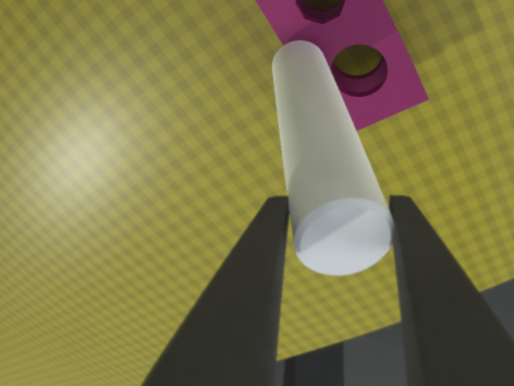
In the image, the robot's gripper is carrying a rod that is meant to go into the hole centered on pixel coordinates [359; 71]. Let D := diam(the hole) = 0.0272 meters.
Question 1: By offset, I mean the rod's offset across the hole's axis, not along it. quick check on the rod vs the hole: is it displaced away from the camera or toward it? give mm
toward the camera, 4.0 mm
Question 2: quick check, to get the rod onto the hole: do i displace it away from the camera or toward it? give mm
away from the camera, 4.0 mm
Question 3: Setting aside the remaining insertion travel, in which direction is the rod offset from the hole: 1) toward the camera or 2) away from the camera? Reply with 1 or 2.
1
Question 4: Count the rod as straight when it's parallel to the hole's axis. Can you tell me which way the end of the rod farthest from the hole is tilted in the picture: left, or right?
Right
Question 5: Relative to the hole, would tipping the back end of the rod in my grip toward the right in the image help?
No
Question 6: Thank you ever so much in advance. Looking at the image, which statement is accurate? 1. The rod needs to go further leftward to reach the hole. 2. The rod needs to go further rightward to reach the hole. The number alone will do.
2
